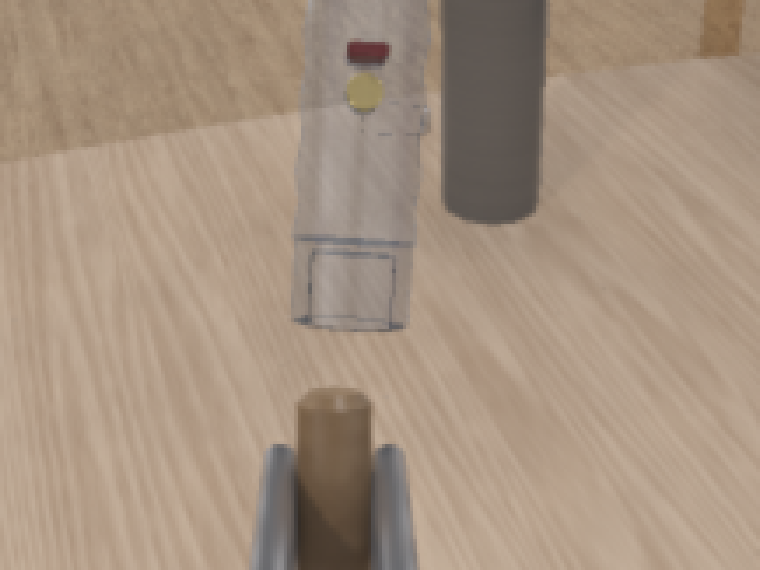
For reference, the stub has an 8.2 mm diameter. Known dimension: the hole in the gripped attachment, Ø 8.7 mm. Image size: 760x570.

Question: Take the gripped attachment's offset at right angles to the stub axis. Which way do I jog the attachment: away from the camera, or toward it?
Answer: away

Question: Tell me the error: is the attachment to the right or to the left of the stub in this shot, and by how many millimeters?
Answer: To the right, 1 millimeter

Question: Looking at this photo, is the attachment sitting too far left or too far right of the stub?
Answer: It's sitting too far right.

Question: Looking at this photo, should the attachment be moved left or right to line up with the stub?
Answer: It should be moved left.

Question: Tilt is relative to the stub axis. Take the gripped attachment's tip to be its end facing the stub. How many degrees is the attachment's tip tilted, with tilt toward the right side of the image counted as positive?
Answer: -3°

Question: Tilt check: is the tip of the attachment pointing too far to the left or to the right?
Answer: left
